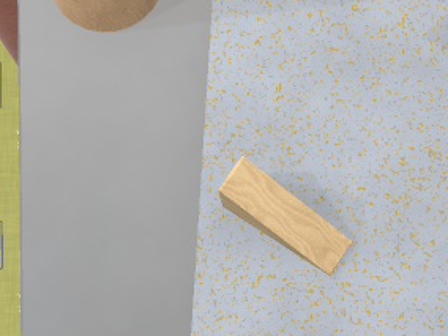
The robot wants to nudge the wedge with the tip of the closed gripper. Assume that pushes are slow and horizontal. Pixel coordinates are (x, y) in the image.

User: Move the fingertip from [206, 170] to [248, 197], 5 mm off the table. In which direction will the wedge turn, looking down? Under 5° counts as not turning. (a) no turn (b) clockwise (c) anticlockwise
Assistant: a
